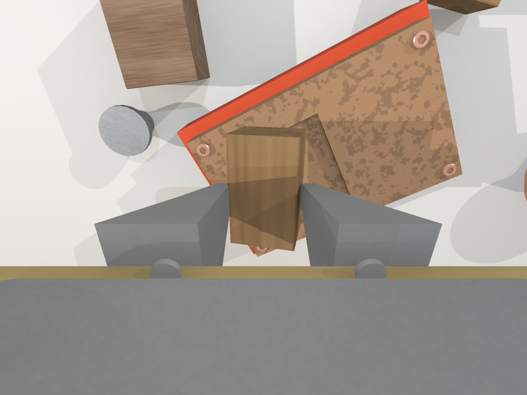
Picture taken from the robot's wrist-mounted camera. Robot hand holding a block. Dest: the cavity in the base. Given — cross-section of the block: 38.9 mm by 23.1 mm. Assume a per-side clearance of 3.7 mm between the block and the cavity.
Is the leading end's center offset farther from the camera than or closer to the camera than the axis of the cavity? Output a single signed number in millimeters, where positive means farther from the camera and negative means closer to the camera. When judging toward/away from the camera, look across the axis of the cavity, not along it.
-9.2
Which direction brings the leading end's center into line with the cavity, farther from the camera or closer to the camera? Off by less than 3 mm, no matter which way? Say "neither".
Farther
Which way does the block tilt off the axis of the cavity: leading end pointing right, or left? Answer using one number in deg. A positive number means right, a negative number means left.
12
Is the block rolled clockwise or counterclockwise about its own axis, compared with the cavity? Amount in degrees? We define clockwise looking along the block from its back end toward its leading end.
Clockwise, 26°
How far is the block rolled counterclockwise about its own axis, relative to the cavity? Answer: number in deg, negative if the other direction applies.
-26
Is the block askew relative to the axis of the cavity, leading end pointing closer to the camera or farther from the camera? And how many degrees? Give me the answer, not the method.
Farther, 7°
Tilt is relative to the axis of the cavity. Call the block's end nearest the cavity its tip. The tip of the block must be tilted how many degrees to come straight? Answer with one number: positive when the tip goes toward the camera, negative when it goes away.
+7°
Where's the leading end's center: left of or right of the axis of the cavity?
Left
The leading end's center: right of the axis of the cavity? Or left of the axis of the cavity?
Left
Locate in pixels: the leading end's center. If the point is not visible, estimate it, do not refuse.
(273,177)
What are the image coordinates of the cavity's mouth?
(304,175)
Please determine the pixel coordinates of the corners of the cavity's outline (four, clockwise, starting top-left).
(251,145), (317,113), (353,202), (294,226)
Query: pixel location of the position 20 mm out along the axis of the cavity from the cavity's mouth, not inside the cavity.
(311,194)
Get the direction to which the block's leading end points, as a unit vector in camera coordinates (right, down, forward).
[0.23, -0.36, 0.90]
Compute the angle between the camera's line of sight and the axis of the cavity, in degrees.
23°
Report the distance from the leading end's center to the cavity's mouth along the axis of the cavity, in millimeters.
16.8 mm
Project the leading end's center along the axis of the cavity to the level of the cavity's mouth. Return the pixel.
(272,163)
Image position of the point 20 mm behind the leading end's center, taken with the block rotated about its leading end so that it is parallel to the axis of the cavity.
(275,200)
